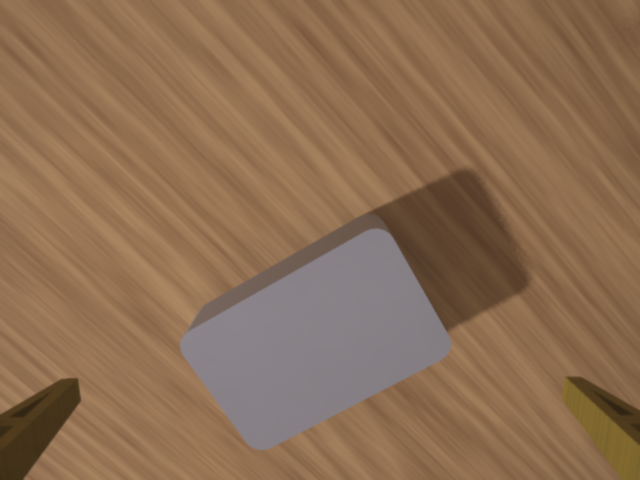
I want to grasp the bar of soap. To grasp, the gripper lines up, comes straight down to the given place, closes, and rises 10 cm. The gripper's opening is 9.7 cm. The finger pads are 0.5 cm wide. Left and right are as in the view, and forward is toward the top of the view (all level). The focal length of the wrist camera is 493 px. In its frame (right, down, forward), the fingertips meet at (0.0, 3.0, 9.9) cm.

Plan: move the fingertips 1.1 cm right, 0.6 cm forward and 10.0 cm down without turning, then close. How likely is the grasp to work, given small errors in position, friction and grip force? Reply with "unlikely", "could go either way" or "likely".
unlikely

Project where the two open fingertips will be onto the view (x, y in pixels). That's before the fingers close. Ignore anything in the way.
(225, 238) and (471, 237)

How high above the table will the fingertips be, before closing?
1.4 cm
